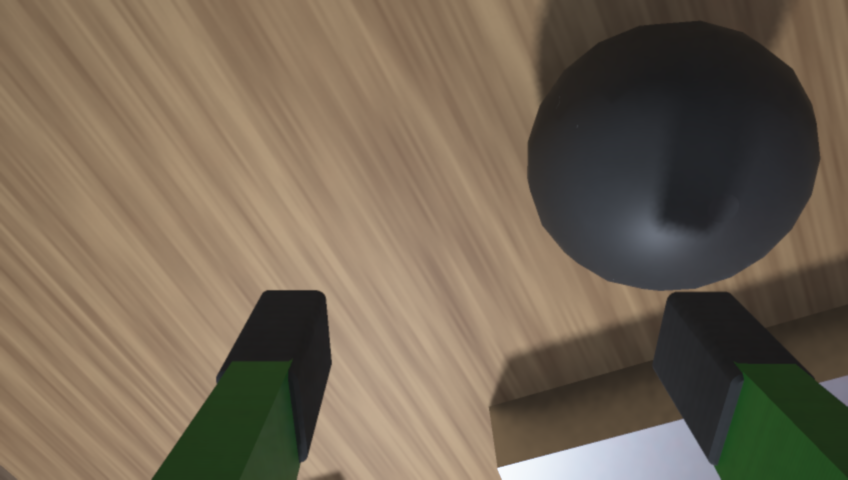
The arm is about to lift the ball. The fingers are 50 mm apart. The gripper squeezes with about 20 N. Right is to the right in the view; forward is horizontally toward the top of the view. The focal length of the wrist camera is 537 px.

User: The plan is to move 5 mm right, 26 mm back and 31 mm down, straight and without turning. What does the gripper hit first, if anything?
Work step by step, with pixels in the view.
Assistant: Path of the gripper's tip: (493, 330) to (494, 348)
Height above the table: 70 mm to 39 mm
Nothing is in the way.
Answer: Nothing

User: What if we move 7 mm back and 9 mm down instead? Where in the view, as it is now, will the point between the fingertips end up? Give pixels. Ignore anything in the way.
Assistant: (485, 334)

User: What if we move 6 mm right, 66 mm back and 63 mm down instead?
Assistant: (480, 391)

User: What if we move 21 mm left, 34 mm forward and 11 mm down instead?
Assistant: (353, 87)

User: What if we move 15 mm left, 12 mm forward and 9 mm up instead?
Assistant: (390, 290)
